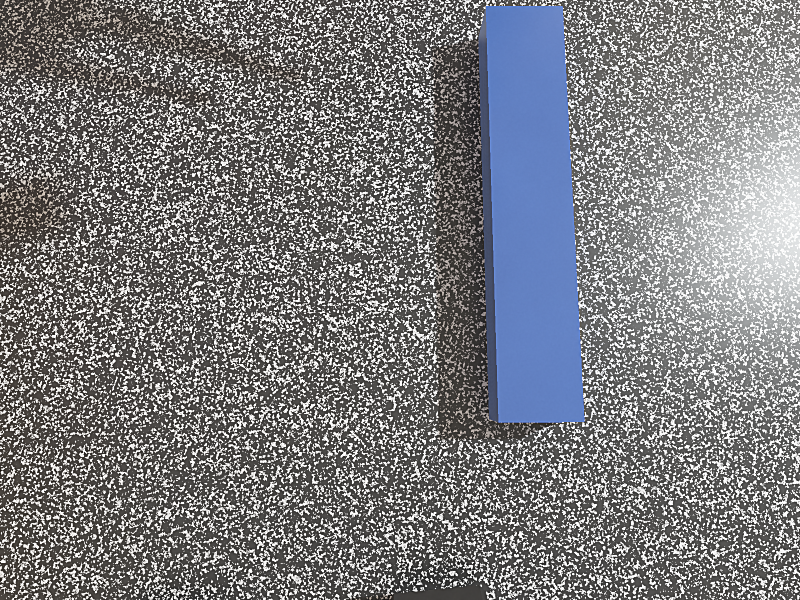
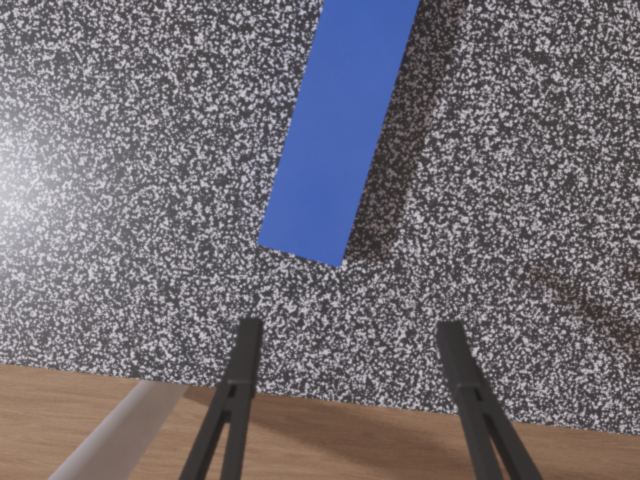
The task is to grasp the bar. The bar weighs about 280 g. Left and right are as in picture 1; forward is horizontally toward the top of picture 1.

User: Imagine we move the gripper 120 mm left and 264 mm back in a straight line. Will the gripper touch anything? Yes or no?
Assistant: No
